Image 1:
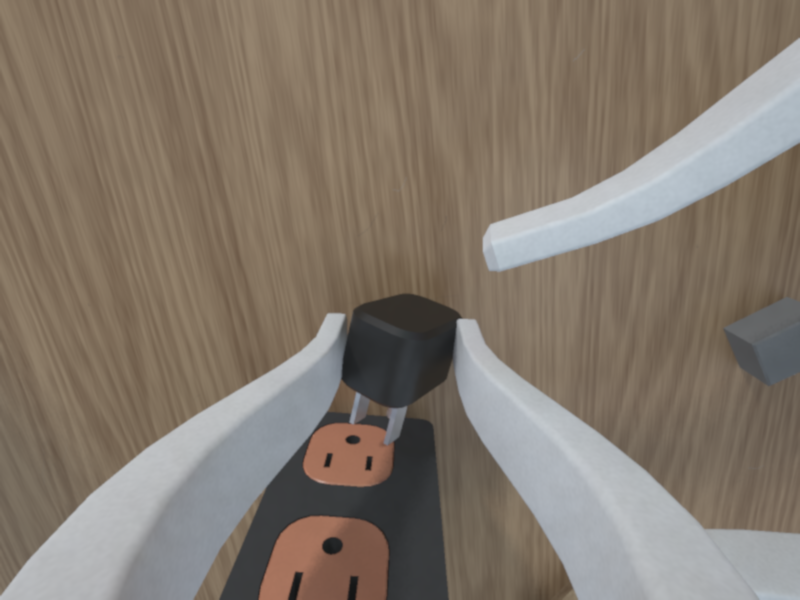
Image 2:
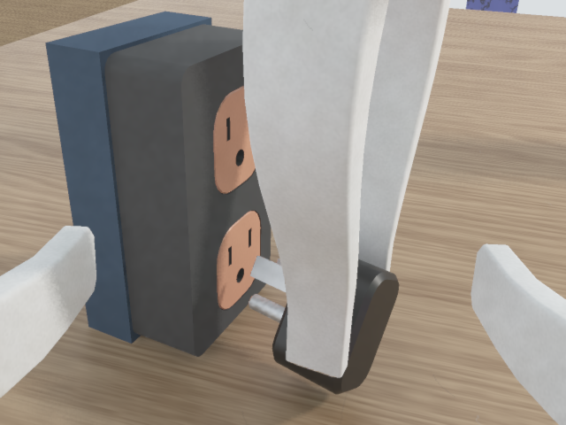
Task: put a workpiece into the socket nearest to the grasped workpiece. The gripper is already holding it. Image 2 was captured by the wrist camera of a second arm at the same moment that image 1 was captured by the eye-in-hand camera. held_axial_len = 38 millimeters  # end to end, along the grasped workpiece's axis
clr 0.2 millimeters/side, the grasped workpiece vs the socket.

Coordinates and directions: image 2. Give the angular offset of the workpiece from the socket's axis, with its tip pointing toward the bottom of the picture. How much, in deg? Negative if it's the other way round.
-6
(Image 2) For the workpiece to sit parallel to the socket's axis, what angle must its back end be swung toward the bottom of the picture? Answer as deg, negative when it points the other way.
-6
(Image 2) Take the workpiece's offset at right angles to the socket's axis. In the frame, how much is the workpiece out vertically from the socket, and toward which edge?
4.8 mm, toward the bottom edge
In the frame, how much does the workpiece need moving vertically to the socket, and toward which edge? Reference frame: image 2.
4.8 mm, toward the top edge
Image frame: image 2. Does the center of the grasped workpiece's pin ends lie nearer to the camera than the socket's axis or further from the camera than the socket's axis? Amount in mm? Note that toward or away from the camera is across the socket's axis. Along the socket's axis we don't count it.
8.7 mm nearer
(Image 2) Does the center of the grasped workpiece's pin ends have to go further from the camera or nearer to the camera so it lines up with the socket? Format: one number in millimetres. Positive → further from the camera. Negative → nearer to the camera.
8.7
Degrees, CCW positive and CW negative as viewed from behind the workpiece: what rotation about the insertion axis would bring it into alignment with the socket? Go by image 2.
31°
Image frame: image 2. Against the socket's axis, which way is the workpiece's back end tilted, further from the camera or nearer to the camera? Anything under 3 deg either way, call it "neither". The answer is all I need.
Nearer
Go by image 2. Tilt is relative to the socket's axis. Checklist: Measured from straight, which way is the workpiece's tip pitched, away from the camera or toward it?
The tip is pitched 6° away from the camera.
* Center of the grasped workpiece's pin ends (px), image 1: (383, 424)
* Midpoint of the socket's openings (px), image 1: (350, 451)
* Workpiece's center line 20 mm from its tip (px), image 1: (398, 367)
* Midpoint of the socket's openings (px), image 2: (240, 260)
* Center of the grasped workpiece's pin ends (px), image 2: (259, 282)
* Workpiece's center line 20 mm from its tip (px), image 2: (314, 308)
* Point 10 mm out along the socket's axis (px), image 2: (267, 268)
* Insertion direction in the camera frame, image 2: [-0.90, -0.24, 0.38]
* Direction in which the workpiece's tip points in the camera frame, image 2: [-0.81, -0.32, 0.49]
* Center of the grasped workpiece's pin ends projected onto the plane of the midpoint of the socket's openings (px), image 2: (224, 271)
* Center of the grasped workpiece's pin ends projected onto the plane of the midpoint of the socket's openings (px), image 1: (380, 456)
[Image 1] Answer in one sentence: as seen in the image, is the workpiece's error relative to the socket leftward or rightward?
Its error is rightward.
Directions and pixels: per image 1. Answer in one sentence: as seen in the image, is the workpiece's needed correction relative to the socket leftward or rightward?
Its needed correction is leftward.
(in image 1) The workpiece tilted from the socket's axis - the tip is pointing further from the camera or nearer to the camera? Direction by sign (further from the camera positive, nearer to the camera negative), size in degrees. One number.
-1
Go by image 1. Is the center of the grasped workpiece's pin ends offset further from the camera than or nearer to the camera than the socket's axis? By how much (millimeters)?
2.0 mm nearer
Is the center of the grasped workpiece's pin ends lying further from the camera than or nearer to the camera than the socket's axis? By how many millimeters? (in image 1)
2.0 mm nearer
